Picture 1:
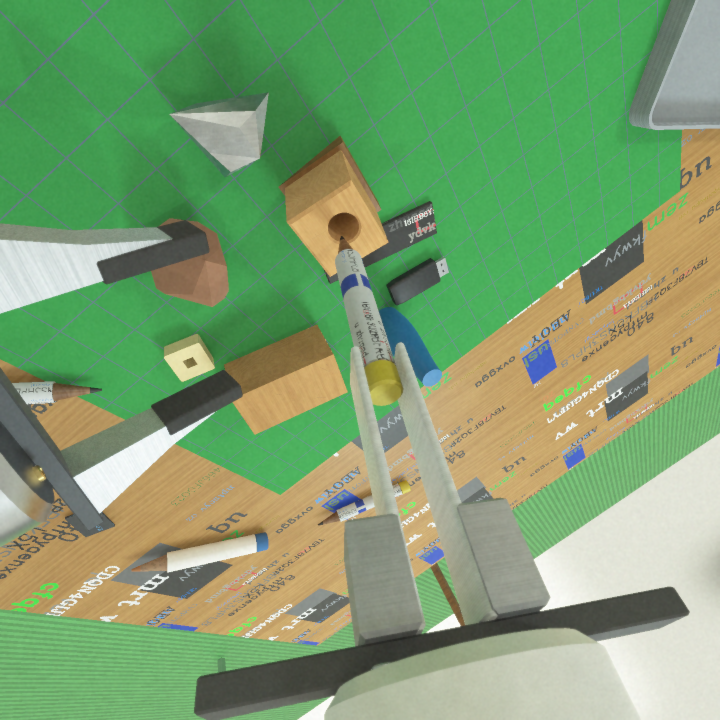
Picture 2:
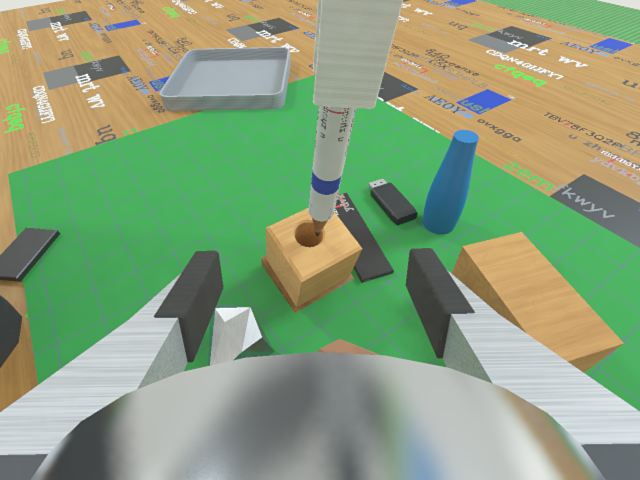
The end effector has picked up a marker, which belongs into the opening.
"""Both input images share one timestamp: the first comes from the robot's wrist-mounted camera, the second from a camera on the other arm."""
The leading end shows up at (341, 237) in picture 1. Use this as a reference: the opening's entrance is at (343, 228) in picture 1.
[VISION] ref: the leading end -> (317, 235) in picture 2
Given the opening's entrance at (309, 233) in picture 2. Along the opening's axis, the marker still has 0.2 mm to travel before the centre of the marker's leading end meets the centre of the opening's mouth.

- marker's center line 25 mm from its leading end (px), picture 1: (348, 260)
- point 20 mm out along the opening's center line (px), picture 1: (348, 247)
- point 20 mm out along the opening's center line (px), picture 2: (312, 214)
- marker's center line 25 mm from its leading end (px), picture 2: (321, 211)
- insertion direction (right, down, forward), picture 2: [-0.11, 0.50, 0.86]
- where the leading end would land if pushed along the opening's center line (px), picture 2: (317, 235)
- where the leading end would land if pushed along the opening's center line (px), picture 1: (341, 236)

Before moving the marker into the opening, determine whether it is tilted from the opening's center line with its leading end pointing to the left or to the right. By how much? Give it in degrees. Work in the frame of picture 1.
1 deg left

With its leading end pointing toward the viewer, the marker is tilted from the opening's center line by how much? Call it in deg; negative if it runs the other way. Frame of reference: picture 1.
-2

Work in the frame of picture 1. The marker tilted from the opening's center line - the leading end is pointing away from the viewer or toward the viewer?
away

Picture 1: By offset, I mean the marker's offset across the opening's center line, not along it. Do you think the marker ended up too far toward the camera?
No

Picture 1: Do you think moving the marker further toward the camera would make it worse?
No
